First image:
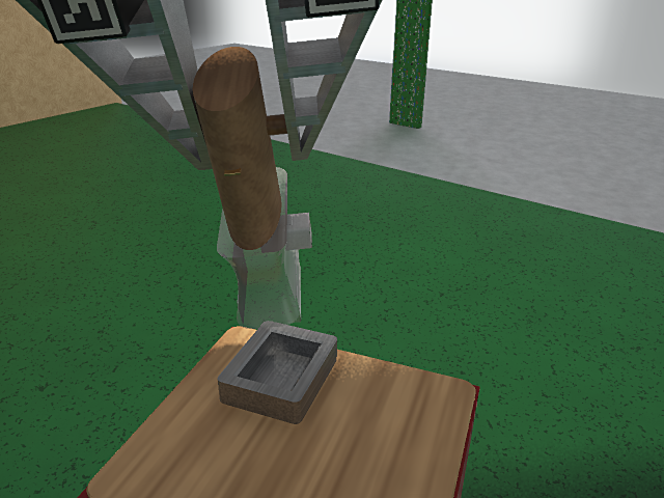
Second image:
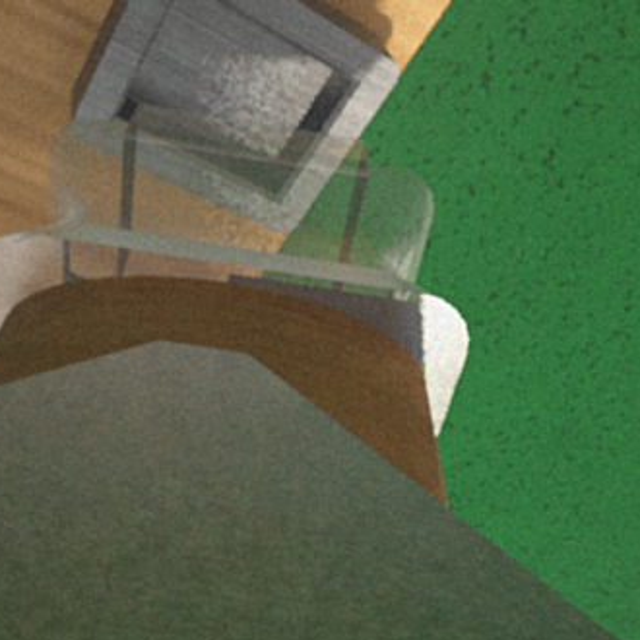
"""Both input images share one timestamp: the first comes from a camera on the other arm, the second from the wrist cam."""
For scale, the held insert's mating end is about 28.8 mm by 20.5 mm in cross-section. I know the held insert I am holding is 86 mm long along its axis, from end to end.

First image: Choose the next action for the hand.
Tilt the held insert's rear end 7° right and 12° away from the camera, pivoting on its tip. Roll it 23° clockwise, as seen from its rear end. Move the held insert 2 mm right and 4 mm away from the camera. Then guide it straight in.

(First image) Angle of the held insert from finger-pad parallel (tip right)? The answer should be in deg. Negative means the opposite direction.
0

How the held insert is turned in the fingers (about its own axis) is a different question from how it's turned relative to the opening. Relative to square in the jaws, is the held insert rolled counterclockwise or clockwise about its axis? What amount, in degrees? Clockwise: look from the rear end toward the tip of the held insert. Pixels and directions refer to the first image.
0°
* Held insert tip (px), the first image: (273, 297)
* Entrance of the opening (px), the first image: (280, 357)
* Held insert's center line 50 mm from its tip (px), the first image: (249, 186)
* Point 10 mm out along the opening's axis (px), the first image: (279, 337)
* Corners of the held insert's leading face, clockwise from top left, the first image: (249, 274), (299, 269), (300, 321), (245, 327)
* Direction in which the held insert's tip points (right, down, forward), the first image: [0.08, 0.76, 0.65]
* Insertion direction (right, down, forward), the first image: [-0.01, 0.89, 0.47]
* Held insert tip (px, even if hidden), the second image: (242, 194)
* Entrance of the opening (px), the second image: (235, 101)
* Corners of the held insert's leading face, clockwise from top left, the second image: (145, 104), (357, 139), (327, 274), (136, 245)
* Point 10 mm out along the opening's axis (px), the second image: (244, 131)
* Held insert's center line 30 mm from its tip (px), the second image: (225, 304)
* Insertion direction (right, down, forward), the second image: [-0.15, -0.73, 0.67]
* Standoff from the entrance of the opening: 31 mm
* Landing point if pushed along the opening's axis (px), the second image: (214, 91)
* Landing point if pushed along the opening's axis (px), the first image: (276, 363)

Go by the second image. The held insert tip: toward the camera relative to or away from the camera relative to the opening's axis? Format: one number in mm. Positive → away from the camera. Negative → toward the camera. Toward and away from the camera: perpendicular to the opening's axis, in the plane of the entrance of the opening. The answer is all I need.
-3

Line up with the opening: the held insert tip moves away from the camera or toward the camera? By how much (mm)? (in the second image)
Away, 3 mm
